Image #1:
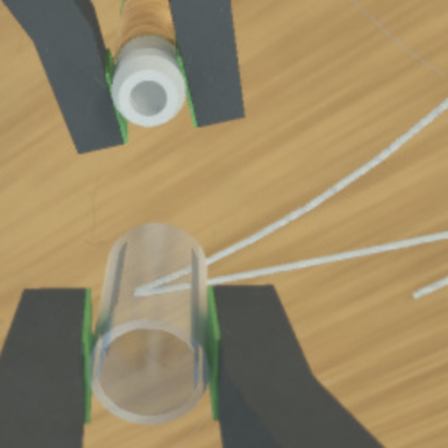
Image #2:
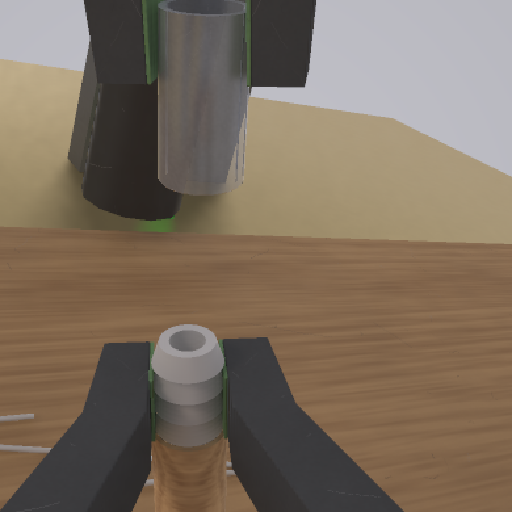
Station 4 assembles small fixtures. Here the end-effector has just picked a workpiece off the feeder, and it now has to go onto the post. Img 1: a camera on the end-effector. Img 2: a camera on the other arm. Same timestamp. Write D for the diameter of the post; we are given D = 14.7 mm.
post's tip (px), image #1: (148, 98)
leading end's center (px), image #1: (157, 268)
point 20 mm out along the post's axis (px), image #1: (147, 132)
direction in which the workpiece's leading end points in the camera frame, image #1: [0.02, -0.36, 0.93]
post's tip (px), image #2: (187, 340)
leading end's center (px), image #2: (201, 178)
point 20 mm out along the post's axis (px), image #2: (185, 250)
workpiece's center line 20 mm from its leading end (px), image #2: (203, 85)
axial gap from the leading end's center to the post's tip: 24 mm
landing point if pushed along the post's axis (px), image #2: (201, 278)
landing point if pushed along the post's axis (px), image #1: (157, 213)
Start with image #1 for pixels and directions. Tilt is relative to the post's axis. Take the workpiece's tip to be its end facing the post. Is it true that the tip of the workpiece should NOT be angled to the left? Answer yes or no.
no
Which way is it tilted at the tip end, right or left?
right
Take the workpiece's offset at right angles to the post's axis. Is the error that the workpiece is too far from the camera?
Yes
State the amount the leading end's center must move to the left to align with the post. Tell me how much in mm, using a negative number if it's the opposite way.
2
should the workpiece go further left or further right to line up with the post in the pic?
further left
